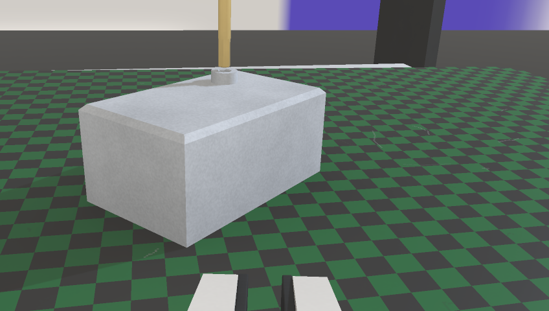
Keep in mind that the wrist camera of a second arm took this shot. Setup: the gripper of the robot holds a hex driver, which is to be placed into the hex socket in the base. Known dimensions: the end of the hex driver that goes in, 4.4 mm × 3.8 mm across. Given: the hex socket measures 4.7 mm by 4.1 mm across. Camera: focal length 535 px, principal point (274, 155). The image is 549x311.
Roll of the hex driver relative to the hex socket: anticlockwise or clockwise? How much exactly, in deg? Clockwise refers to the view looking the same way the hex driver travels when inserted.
Hard to tell from this view: probably between 8° clockwise and 30° anticlockwise. I'd look again from closer, or from another side.
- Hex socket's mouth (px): (224, 70)
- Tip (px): (224, 66)
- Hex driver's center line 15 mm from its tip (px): (224, 23)
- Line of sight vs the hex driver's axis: 78°
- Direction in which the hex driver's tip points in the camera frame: [-0.04, 0.93, 0.37]
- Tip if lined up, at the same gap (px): (224, 66)
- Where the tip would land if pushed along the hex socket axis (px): (224, 70)
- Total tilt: 0°
